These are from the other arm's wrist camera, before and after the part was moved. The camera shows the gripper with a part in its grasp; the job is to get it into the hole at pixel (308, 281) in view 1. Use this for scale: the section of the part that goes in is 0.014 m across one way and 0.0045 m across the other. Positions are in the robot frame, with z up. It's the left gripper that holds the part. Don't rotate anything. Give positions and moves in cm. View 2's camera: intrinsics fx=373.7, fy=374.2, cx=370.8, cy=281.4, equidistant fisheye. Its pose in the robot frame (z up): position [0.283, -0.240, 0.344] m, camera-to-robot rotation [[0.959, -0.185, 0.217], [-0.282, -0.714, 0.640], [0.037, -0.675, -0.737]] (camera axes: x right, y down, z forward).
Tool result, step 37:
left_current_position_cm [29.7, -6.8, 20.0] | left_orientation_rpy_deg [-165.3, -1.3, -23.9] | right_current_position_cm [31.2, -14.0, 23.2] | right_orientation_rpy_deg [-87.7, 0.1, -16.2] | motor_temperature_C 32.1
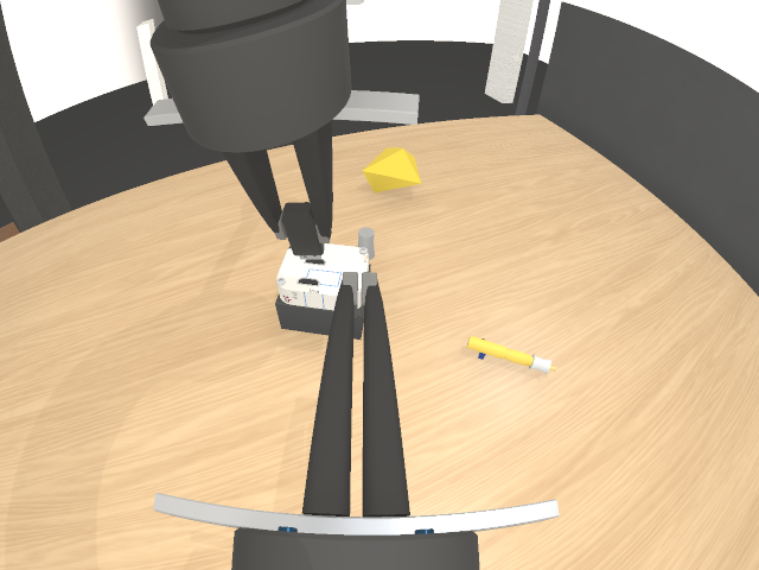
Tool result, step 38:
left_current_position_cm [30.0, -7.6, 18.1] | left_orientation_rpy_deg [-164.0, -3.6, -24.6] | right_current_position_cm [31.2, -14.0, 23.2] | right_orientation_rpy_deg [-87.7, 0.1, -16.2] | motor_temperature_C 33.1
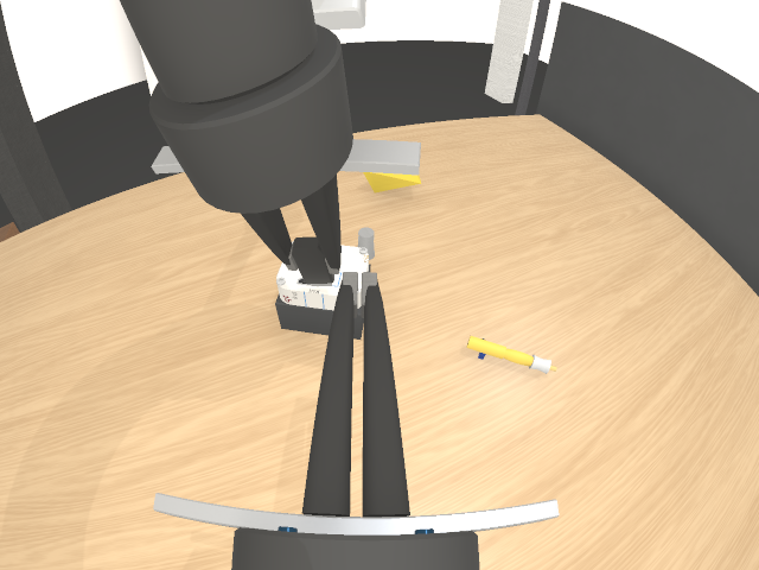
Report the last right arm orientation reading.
[-87.7, 0.1, -16.2]
